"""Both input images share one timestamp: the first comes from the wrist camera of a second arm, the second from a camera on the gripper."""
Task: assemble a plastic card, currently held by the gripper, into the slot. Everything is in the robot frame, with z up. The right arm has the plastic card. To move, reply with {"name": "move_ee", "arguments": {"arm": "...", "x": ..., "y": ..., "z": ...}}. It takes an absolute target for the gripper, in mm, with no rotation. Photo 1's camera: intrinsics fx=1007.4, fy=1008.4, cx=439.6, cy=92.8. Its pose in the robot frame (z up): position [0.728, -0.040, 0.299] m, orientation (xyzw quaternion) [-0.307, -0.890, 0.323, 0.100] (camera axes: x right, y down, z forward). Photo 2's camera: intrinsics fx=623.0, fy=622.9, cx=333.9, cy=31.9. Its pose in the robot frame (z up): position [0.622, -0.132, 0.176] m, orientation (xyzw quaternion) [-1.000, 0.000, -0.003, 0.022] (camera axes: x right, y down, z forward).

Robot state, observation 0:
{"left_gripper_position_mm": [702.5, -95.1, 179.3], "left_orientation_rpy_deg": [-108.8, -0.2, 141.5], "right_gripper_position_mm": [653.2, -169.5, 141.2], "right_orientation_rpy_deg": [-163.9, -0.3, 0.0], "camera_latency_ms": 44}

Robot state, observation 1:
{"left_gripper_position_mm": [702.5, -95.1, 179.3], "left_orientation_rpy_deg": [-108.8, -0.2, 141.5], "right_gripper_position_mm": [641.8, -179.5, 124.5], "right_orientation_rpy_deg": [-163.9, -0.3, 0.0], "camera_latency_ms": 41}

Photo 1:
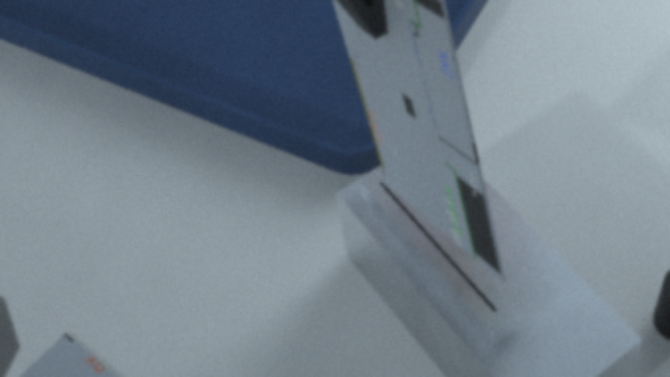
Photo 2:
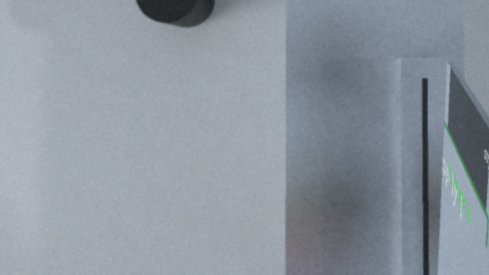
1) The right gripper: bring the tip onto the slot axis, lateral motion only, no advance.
{"name": "move_ee", "arguments": {"arm": "right", "x": 640.8, "y": -184.3, "z": 124.5}}
